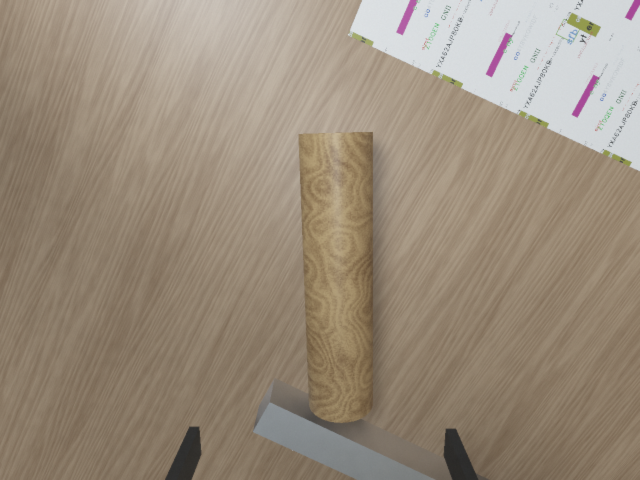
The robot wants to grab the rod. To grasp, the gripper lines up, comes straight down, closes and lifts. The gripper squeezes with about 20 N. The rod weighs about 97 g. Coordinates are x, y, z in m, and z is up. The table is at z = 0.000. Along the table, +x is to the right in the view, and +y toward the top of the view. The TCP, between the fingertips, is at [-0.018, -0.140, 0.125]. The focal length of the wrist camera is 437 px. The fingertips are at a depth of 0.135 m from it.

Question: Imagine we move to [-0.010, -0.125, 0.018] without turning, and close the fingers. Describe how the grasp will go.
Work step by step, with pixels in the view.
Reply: Open fingertips: [268, 279] and [408, 279]
Their height above the table: 0.018 m
Way in: clear.
The fingers overlap it by 0.018 m from their tips.
Width at the pads: 0.036 m
Once gripped, the pads press on it about 5° from head-on.
Weight: about 97 g
Center of mass: [338, 277], 0.002 m horizontally from the middle of where it's gripped
The pads can hold that.
Answer: It's held firmly, and lifts cleanly.
